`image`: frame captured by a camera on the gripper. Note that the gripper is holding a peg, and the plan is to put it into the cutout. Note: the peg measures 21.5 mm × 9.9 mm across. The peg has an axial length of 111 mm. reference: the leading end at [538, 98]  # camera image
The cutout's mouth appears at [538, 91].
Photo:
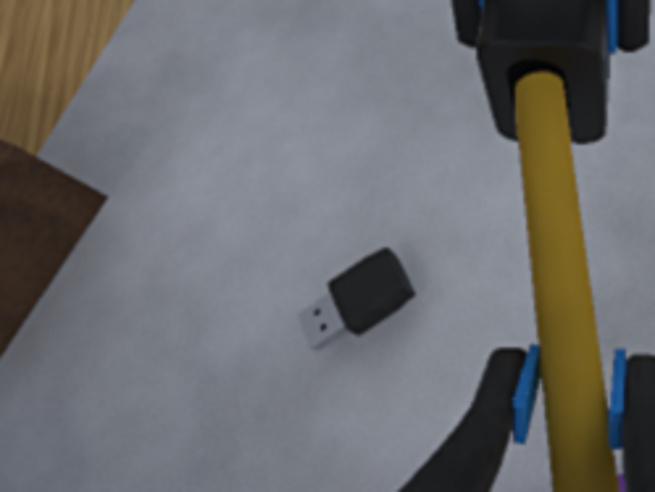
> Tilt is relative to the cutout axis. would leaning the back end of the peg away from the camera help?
yes

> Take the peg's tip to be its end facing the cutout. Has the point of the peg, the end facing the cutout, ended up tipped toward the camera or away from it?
Away from it

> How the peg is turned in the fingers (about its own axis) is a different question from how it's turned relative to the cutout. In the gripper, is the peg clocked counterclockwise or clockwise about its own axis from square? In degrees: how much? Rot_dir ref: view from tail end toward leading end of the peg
7° clockwise

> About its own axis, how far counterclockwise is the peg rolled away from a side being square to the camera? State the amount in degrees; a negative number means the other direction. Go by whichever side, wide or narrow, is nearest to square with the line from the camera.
-5

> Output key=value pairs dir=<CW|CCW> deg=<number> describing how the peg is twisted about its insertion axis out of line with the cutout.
dir=CW deg=7

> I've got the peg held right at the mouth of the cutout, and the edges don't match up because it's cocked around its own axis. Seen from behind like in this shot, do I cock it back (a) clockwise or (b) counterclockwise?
b

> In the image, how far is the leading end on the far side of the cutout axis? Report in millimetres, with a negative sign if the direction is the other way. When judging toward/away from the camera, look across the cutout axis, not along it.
0.8

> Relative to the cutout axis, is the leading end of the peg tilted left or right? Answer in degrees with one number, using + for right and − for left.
-11

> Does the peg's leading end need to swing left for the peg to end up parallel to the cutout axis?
No

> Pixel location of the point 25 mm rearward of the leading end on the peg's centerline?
[550, 200]

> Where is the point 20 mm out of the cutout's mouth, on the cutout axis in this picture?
[529, 173]

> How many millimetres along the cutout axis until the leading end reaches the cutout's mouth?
1.1 mm

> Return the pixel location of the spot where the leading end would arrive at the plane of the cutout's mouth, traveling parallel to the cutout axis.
[538, 94]

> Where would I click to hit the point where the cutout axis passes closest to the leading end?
[538, 96]
